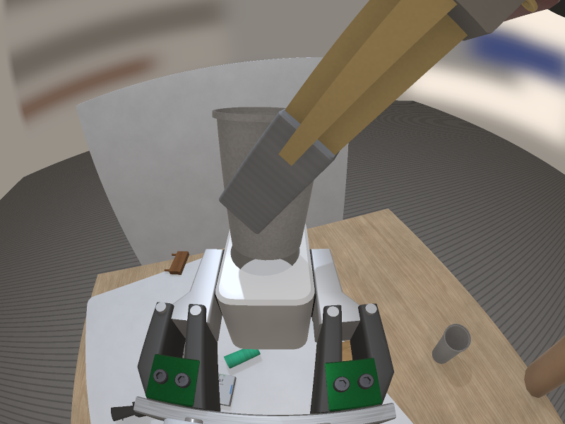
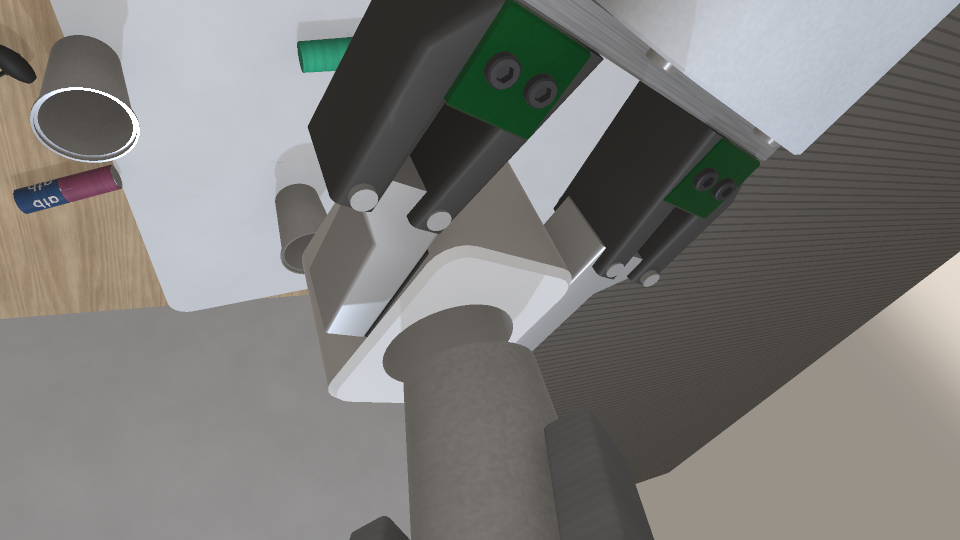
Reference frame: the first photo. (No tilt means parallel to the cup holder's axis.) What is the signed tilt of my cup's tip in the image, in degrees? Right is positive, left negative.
-4°

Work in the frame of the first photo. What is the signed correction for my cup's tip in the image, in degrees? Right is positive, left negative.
4°

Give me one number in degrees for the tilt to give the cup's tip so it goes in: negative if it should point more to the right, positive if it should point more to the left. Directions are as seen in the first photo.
-4°

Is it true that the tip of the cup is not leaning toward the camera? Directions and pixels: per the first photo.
No

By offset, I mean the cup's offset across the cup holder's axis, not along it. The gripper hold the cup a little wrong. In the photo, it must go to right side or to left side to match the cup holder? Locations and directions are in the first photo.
Left side

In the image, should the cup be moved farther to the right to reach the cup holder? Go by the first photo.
No

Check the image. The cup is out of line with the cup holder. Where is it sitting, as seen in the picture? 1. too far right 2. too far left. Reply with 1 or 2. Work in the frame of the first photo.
1

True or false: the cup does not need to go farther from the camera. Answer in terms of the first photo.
False

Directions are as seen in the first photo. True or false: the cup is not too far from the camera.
True
